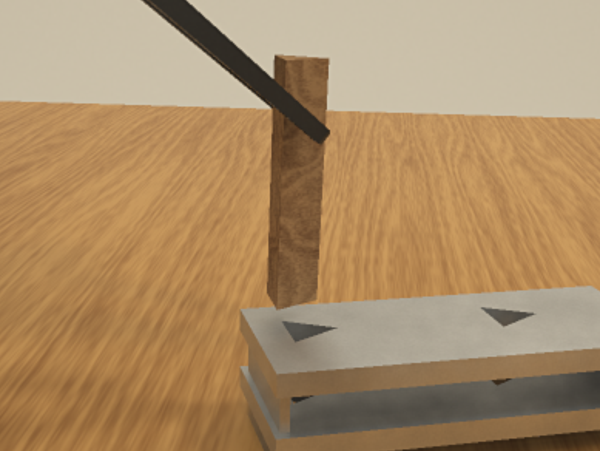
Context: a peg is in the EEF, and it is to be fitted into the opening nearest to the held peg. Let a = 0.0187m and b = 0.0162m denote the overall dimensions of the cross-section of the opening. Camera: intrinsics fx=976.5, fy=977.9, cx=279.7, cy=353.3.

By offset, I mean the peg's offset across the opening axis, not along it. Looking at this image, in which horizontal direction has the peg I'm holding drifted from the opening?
To the left.
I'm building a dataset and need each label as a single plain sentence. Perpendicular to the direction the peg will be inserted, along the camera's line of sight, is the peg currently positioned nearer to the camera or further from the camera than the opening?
It is positioned further from the camera.
